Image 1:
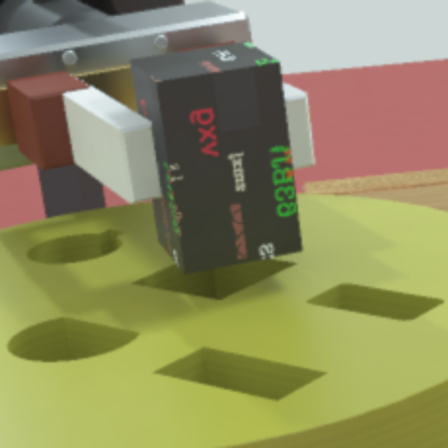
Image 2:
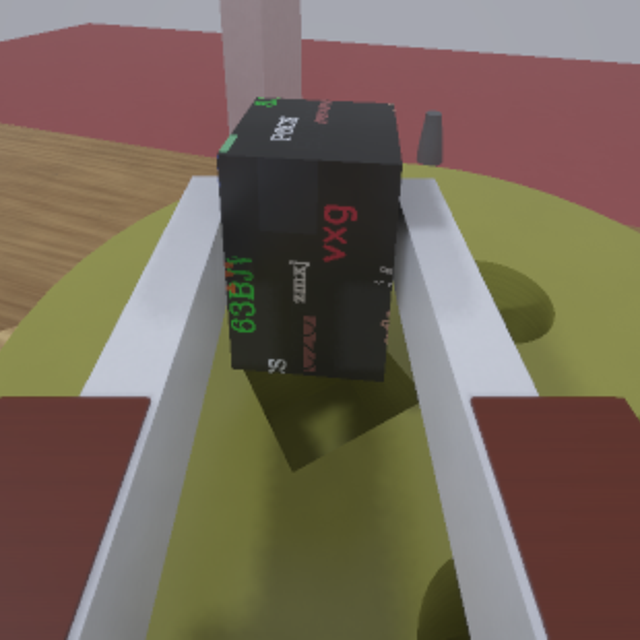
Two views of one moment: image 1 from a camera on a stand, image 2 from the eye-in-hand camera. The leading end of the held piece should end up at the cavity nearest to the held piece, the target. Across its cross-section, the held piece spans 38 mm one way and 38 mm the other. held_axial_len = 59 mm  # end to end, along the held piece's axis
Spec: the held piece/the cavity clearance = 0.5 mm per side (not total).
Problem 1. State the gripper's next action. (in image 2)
Roll the held piece 34° counterclockwise, as seen from its rear end. Move the held piece 3.1 mm right and 9.0 mm towards the camera. Then slide it straight in.
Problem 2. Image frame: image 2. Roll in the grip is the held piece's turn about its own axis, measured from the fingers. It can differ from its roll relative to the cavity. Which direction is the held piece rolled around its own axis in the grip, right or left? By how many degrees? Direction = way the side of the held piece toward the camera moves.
Left, 6°
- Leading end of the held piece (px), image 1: [229, 246]
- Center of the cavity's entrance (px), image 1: [214, 273]
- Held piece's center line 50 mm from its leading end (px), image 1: [207, 91]
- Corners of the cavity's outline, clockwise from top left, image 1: [130, 283], [210, 248], [298, 263], [219, 300]
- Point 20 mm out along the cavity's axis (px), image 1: [207, 214]
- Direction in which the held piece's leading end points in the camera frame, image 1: [0.08, 0.90, 0.43]
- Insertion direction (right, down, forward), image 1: [0.07, 0.90, 0.43]
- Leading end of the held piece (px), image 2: [314, 319]
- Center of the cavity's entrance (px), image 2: [325, 373]
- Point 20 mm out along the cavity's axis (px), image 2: [326, 317]
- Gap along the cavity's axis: 10.7 mm
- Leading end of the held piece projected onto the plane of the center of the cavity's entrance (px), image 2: [315, 347]
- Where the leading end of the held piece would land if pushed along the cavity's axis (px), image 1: [233, 278]
